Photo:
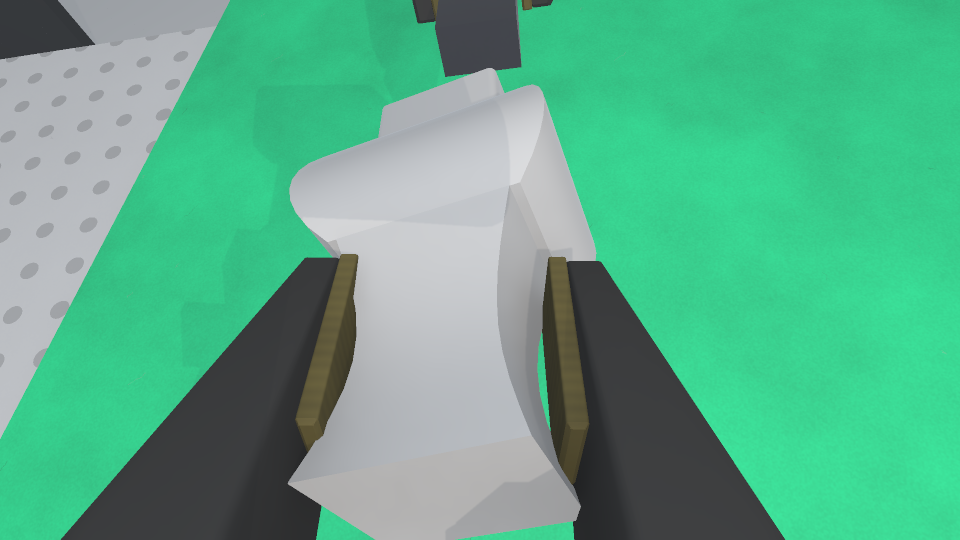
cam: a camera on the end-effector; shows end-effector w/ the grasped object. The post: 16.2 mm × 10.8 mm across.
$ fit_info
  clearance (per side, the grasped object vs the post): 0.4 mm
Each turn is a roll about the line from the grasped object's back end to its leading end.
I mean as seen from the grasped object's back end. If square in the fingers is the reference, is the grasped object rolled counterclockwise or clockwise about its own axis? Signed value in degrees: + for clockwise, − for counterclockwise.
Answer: -21
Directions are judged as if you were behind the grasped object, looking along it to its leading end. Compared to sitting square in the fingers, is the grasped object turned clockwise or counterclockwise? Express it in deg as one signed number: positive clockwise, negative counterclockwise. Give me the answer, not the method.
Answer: -21
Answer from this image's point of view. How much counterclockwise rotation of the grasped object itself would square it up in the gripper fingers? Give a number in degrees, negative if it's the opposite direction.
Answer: -21
